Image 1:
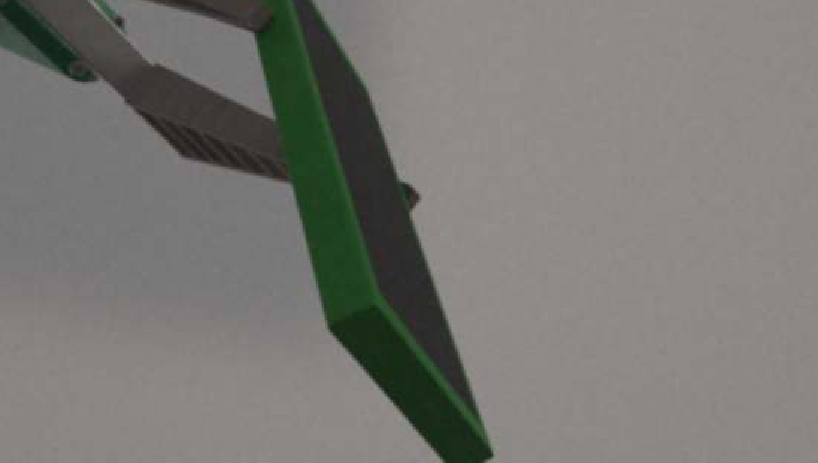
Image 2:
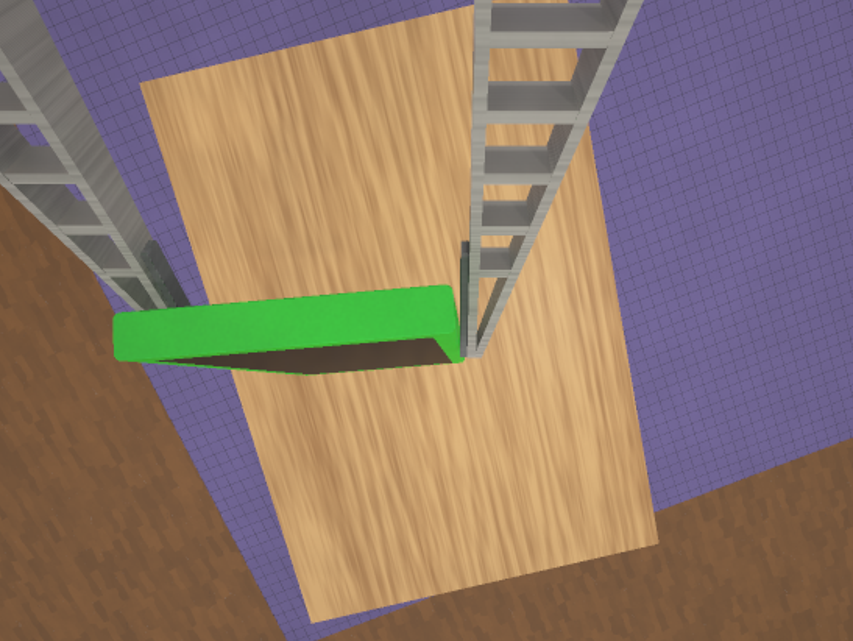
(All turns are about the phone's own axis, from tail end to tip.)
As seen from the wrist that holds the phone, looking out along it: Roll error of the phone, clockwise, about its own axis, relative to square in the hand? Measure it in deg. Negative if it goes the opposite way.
-5

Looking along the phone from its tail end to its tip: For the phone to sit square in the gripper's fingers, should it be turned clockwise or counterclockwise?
Clockwise

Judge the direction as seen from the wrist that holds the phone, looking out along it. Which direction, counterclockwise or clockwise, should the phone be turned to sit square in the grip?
Clockwise
